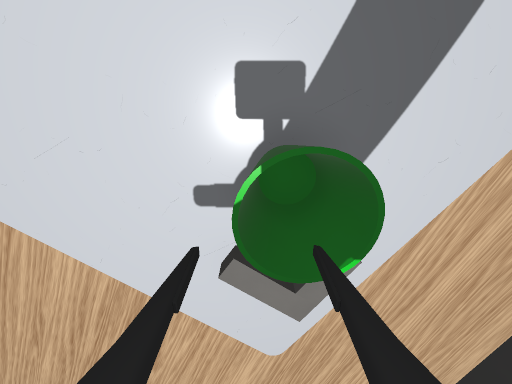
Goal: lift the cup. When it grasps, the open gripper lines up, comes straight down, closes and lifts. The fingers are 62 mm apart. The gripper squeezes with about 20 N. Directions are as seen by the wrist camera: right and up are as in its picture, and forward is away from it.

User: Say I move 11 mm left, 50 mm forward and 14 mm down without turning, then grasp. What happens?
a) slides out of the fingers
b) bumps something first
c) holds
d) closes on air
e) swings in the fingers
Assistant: b

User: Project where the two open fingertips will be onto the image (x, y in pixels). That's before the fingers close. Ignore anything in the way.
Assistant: (201, 251) and (282, 250)

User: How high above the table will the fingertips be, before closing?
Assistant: 59 mm
